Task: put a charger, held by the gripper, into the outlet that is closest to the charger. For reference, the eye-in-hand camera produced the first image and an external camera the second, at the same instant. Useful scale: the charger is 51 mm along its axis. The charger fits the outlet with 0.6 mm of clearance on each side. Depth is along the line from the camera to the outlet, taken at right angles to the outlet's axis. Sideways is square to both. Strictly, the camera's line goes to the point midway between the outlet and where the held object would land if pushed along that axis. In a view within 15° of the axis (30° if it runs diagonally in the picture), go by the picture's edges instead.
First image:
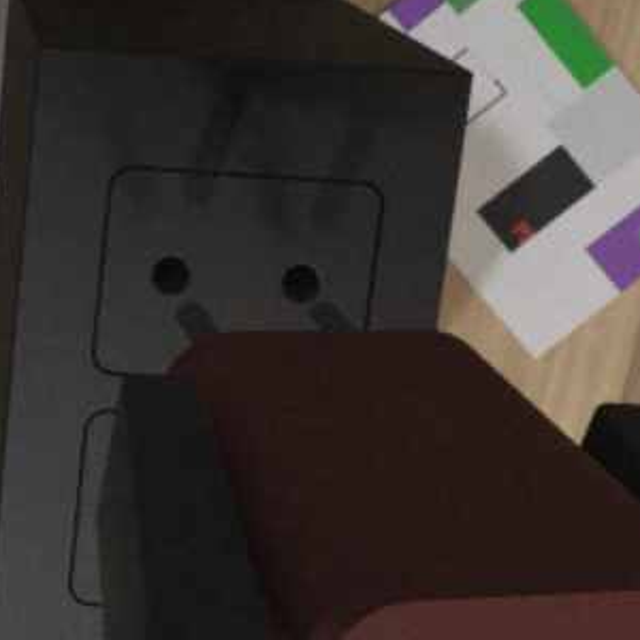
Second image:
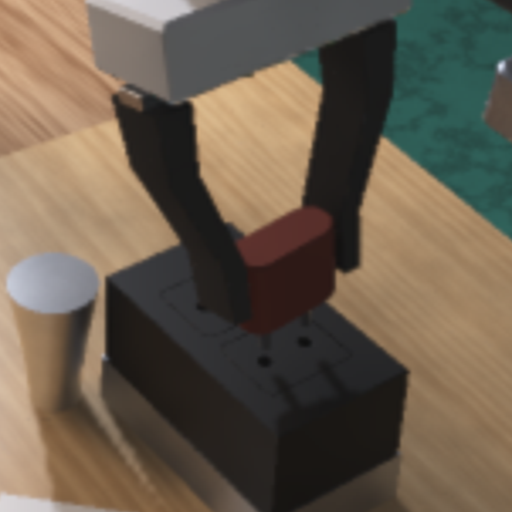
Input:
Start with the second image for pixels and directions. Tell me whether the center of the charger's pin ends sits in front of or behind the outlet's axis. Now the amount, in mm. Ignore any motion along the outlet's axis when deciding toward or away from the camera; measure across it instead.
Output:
0 mm
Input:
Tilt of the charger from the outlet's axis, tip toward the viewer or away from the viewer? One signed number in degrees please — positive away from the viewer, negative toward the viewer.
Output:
4.2
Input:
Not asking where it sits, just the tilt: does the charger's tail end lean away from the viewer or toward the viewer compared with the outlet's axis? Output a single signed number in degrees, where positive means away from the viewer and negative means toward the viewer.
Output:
-4.2
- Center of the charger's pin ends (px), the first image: (255, 314)
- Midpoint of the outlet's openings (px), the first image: (236, 279)
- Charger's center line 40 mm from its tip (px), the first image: (450, 570)
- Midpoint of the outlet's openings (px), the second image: (285, 351)
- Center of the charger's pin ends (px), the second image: (285, 335)
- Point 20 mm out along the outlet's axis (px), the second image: (288, 311)
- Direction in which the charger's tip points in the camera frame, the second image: [0.13, 0.78, 0.61]
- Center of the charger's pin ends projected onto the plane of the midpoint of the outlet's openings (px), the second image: (284, 351)
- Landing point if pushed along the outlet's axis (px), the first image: (236, 281)
